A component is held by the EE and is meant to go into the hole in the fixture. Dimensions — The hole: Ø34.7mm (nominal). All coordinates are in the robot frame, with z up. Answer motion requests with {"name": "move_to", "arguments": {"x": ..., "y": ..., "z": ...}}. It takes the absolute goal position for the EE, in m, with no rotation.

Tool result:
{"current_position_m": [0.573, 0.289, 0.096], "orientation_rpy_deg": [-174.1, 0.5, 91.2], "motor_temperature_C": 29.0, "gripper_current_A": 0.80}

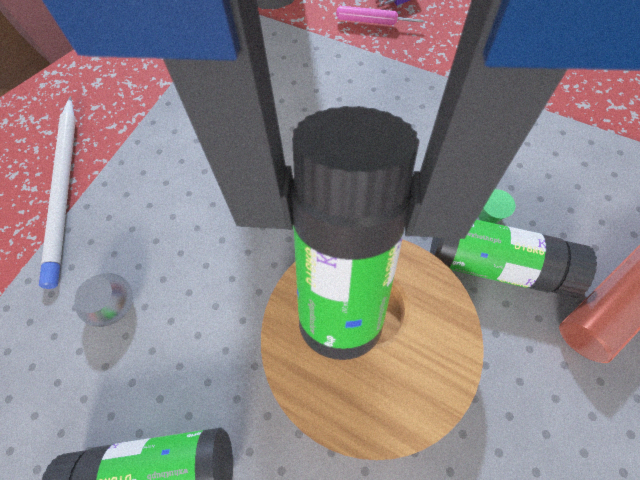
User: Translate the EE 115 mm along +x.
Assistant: {"name": "move_to", "arguments": {"x": 0.688, "y": 0.289, "z": 0.096}}
